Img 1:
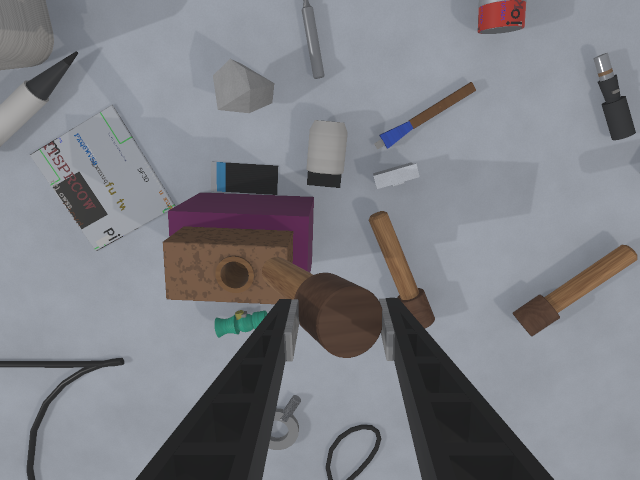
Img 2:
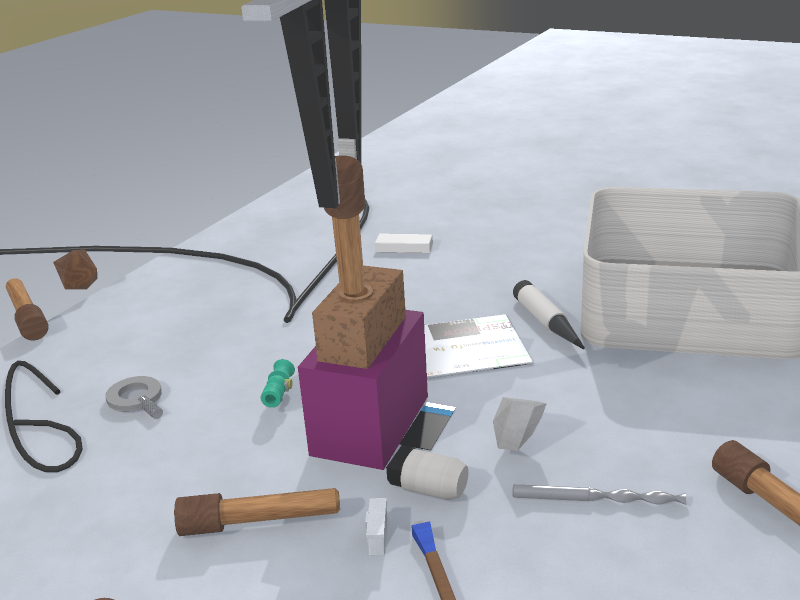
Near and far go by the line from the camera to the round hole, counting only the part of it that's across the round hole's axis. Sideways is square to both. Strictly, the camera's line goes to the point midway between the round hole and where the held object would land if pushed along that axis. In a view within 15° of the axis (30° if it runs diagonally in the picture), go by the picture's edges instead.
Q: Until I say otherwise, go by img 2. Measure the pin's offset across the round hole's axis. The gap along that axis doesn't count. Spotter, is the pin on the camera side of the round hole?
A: Yes

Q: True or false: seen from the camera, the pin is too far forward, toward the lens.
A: True

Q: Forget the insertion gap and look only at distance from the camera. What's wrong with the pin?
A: Too close to the camera.

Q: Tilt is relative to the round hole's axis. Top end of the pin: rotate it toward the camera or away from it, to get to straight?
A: Away

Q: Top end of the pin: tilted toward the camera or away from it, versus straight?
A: Toward

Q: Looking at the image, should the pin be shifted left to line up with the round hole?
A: No

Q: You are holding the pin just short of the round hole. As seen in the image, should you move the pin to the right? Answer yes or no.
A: Yes

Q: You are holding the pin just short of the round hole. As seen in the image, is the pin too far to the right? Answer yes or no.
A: No
